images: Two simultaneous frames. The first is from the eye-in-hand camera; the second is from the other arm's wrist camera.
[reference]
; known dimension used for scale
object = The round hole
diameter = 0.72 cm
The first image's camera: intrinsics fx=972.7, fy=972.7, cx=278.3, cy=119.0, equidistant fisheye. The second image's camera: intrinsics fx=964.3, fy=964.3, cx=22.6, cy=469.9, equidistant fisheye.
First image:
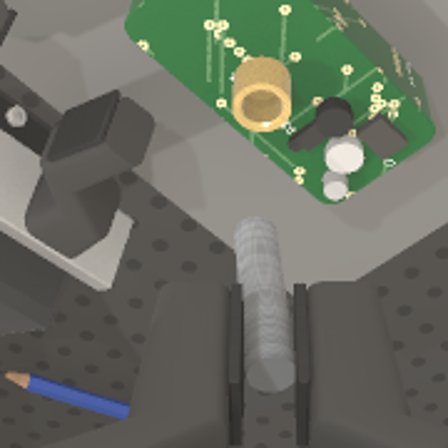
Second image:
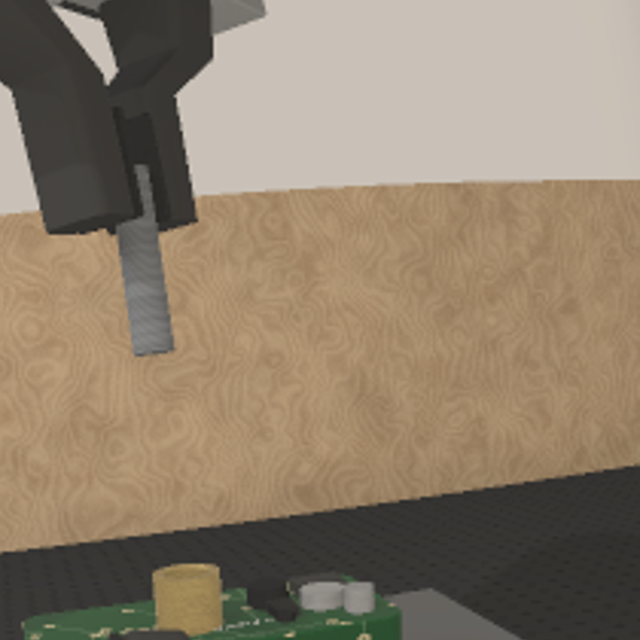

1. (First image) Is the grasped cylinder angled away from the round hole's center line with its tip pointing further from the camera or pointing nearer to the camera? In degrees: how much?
5° further
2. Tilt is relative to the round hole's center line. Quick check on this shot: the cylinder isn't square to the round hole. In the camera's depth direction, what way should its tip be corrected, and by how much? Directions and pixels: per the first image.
Toward the camera, 5°
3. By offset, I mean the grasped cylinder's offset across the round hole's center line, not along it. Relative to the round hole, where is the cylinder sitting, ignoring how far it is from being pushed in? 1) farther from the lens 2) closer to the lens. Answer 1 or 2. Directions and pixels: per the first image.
2
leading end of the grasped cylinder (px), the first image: [255, 233]
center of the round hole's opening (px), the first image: [262, 108]
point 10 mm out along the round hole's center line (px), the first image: [261, 142]
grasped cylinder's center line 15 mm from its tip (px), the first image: [263, 300]
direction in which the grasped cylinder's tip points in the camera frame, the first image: [-0.09, -0.51, 0.85]
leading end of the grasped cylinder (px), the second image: [154, 352]
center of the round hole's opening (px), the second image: [185, 571]
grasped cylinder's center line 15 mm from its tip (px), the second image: [140, 257]
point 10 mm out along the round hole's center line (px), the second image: [180, 509]
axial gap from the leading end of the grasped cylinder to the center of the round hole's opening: 34 mm
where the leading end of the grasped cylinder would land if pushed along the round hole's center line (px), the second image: [175, 572]
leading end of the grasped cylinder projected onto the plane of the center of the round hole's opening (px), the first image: [257, 101]
